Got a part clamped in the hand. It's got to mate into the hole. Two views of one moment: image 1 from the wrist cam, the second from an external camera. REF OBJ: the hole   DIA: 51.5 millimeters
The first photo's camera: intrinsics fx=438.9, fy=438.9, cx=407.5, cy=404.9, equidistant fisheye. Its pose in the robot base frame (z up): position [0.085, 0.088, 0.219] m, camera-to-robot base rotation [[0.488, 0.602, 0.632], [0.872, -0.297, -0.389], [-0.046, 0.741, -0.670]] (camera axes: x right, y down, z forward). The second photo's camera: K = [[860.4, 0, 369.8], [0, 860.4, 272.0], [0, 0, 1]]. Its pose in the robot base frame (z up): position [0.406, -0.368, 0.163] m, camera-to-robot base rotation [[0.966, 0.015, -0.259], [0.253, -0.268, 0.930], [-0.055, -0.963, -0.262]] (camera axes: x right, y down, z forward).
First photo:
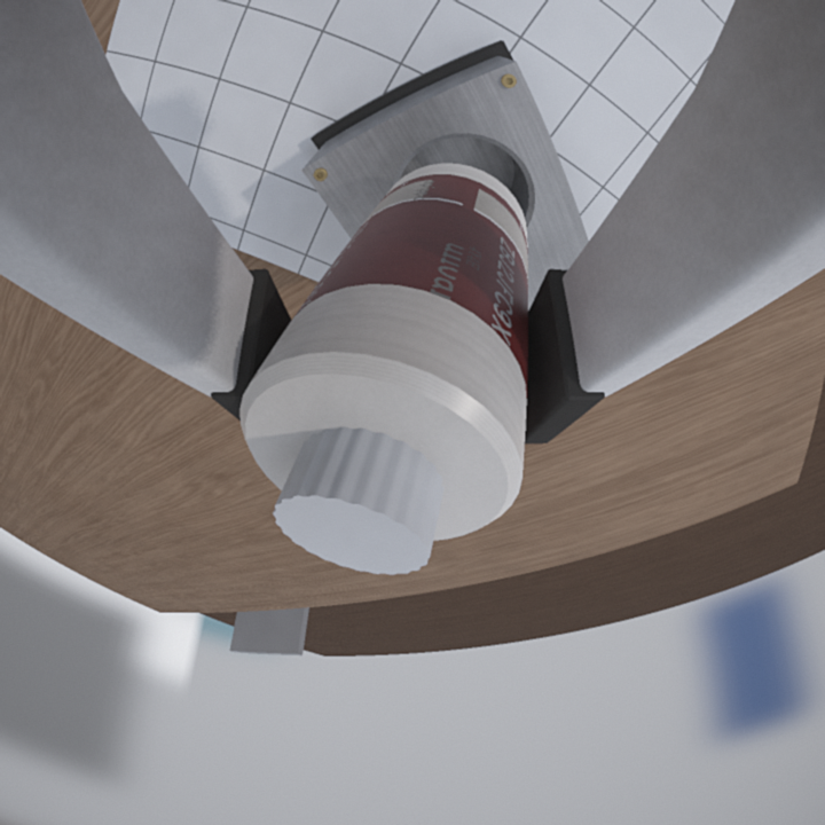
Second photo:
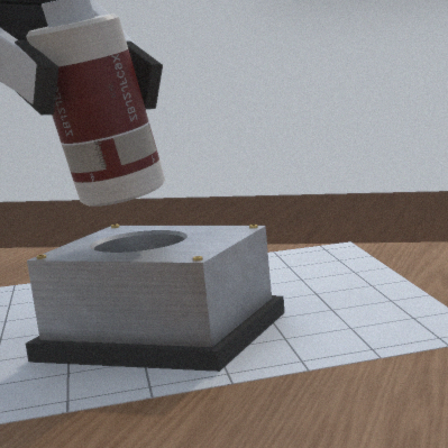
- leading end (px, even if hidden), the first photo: (451,232)
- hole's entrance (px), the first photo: (463,201)
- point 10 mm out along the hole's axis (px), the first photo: (465,211)
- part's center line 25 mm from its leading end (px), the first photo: (439,267)
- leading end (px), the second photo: (123,192)
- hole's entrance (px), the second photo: (139,240)
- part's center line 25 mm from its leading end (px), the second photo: (111,150)
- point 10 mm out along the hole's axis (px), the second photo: (137,223)
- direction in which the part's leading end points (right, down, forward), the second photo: [0.19, 0.91, 0.36]
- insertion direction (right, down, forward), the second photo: [0.06, 0.96, 0.26]
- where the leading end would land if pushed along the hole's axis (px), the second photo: (130,242)
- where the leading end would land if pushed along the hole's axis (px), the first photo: (449,200)
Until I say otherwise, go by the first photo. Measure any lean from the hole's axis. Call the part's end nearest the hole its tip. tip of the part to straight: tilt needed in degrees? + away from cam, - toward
-3°
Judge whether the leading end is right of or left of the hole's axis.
left
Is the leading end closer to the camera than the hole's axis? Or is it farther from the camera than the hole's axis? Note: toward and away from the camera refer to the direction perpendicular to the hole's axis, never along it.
closer
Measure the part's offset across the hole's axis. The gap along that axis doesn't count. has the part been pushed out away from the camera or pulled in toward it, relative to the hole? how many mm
pulled in toward the camera, 1.1 mm
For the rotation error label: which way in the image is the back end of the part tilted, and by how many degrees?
Left, 9°
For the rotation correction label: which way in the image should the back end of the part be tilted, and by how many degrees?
Right, 9°
